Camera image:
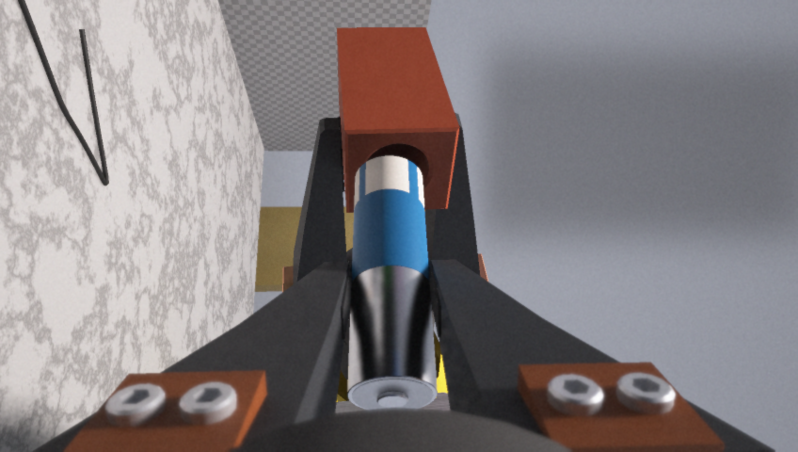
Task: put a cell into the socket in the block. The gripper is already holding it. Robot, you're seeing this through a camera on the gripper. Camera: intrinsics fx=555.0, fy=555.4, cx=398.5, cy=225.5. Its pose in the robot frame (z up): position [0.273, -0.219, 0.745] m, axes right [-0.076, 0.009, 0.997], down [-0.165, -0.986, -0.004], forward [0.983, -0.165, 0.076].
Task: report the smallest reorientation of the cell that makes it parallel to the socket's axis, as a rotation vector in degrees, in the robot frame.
[-3, 4, -7]
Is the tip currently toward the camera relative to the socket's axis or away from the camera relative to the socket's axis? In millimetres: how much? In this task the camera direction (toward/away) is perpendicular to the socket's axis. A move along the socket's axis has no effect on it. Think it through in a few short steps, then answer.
Tip at [388, 179], socket at [397, 173]
Gap along the axis ≈ 6.4 mm
Pushed straight in, it lands at [386, 166]
Its miss has a component of 7.7 px toward the camera
Scale that way ≈ 2.43 px/mm
Offset = 7.7 / 2.43 = 3.2 mm
Answer: 3.2 mm toward
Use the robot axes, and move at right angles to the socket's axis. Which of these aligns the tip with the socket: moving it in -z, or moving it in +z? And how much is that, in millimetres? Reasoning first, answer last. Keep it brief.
Move right ≈ 3.0 mm, along [-0.05, 0.17, 0.98]
Move away from the camera ≈ 3.2 mm, along [0.57, -0.81, 0.17]
z: 3.0 × 0.98 + 3.2 × 0.17 = 3.5 mm
Answer: 3.5 mm +z
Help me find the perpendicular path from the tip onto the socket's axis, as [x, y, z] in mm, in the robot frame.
[1.7, -2.0, 3.5]
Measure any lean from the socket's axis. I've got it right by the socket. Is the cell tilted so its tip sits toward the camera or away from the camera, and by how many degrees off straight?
Tip toward the camera, 6°
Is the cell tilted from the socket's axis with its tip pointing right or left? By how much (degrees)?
6 degrees right
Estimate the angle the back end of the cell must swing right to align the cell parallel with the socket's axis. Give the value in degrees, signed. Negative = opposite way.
6
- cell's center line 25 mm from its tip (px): [389, 243]
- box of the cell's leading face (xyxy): [355, 155, 422, 201]
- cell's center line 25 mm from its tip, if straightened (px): [397, 236]
